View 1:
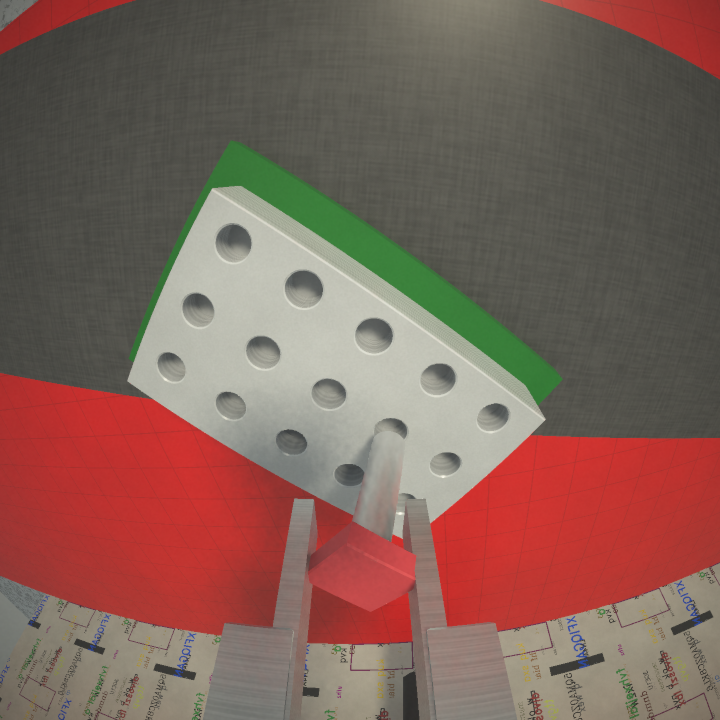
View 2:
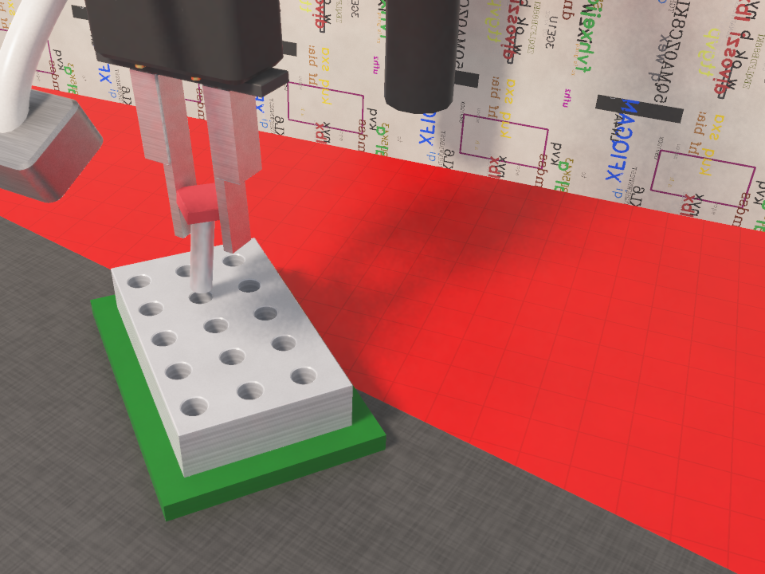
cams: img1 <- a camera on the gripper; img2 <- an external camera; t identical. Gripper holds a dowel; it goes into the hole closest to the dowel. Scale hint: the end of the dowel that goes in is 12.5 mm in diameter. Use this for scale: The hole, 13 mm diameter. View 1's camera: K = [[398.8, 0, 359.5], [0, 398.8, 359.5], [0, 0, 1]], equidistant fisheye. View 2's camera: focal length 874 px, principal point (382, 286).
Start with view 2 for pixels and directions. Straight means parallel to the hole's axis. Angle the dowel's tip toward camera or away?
toward

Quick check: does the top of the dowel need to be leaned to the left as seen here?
Yes.

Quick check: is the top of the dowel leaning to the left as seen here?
No.
